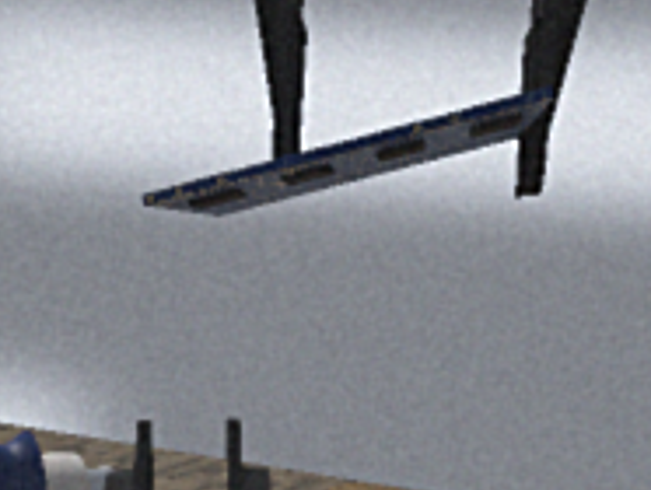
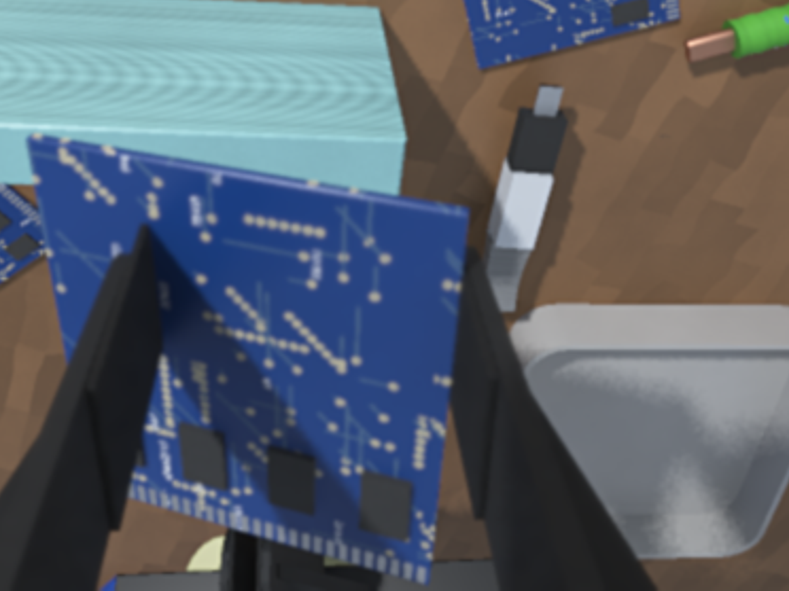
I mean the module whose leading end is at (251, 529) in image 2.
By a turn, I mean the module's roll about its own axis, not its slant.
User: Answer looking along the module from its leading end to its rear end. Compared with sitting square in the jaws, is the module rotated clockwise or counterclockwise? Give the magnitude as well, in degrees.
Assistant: 18° counterclockwise
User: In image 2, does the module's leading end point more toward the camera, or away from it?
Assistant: Away
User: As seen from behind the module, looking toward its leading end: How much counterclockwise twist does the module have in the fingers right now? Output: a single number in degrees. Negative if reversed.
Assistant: -18
